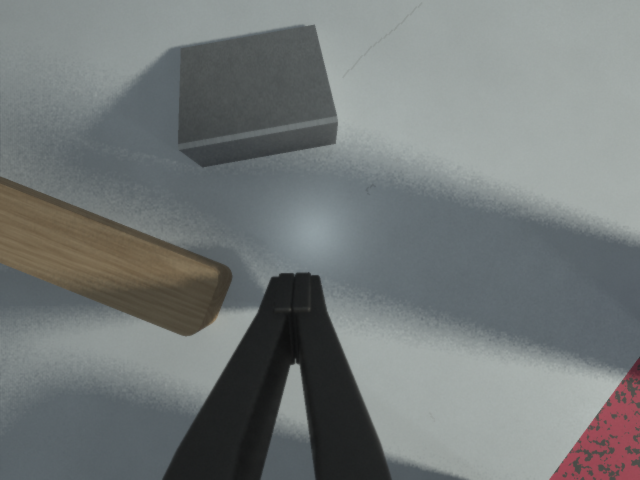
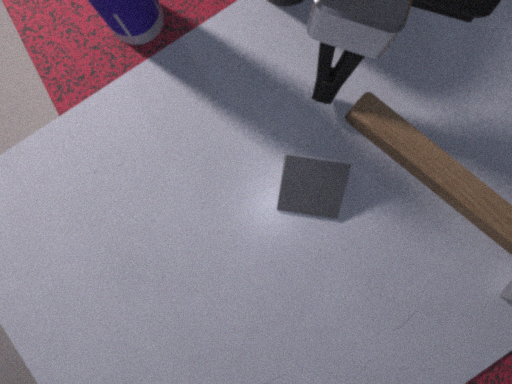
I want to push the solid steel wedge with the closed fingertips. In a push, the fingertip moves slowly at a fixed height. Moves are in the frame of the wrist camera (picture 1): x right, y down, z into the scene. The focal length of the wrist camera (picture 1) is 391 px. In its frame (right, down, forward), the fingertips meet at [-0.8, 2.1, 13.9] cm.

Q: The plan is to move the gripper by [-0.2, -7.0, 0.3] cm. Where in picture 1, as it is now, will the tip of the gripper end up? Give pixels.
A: [290, 106]

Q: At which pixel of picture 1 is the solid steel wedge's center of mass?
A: [258, 104]

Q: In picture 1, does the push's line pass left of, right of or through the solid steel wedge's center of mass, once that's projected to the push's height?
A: Right of it

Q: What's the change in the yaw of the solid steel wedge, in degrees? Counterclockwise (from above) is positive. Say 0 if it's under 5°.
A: 23

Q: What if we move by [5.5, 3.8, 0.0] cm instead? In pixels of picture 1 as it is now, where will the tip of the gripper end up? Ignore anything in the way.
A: [452, 404]
